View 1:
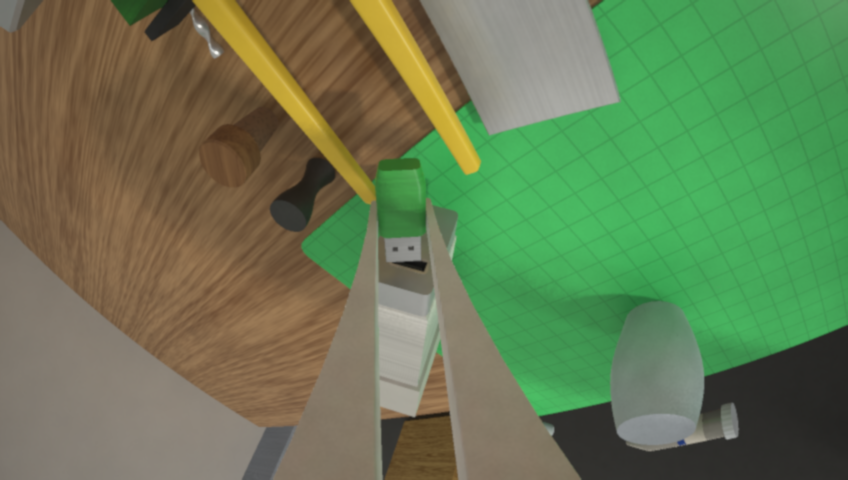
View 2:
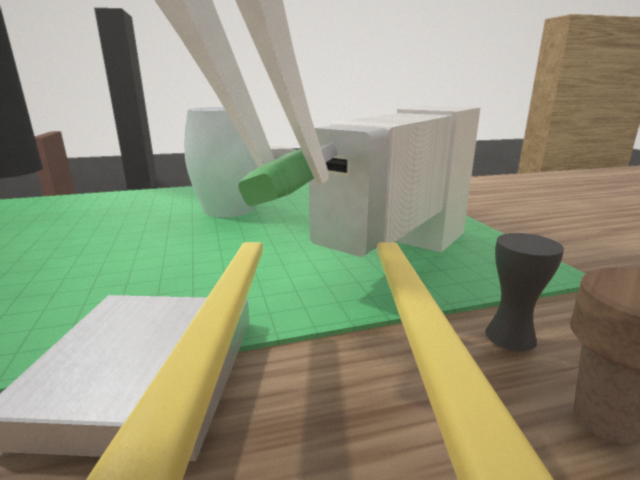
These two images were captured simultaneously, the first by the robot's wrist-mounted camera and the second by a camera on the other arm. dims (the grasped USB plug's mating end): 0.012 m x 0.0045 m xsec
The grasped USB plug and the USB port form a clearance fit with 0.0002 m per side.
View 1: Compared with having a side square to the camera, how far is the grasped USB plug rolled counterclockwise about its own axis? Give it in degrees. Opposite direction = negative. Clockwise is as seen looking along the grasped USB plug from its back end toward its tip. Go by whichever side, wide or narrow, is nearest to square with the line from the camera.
1
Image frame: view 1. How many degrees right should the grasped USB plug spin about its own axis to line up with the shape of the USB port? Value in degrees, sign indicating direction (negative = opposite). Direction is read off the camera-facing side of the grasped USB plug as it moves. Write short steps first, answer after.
Across its tip, its midline runs from (386, 258) to (420, 256)
Matched to the USB port, that would run from (387, 254) to (420, 260)
So it's rolled about 20° right
So: -20
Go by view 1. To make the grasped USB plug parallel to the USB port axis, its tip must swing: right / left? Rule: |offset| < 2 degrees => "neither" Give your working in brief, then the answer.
Tip at (403, 257)
30 mm back along its center line: (400, 182)
If it were straight, that would be at (408, 191)
The difference has a component of 8.9 px left
At about 3.32 px/mm, that's 8.9 / 3.32 = 2.7 mm
Its back end leans asin(2.7 / 30) = 5° that way, so its tip points right
So: Left
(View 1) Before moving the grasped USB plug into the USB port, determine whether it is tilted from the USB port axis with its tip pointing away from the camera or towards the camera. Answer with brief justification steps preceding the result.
If it were straight, the grasped USB plug would be seen about 40° from end-on
It's seen about 50° from end-on
Its back end leans 50 - 40 = 10° away from the camera, so its tip points towards the camera
So: Towards
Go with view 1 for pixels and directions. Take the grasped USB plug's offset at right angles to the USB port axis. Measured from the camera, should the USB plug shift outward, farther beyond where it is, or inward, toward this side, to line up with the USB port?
Outward
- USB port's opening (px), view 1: (409, 262)
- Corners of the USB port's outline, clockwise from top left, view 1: (395, 253), (427, 262), (424, 272), (391, 263)
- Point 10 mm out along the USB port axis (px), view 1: (411, 244)
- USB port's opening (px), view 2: (333, 164)
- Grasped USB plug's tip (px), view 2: (321, 153)
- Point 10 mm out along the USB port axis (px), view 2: (316, 169)
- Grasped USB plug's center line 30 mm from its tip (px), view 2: (270, 182)
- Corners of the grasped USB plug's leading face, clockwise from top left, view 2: (305, 151), (333, 141), (338, 154), (310, 163)
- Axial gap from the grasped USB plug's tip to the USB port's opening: 8.5 mm
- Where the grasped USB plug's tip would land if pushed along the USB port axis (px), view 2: (335, 149)
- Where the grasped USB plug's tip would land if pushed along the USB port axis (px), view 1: (402, 272)
